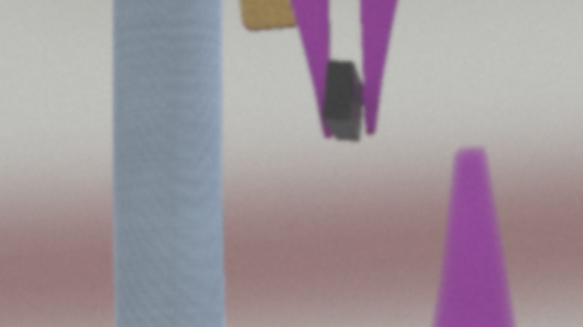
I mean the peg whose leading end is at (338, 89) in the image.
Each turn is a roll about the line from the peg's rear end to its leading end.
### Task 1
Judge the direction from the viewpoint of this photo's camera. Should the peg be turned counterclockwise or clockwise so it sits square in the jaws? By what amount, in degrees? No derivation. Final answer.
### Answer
Counterclockwise, 9°

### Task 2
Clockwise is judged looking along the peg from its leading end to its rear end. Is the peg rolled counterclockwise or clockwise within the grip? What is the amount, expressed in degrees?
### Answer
Clockwise, 9°
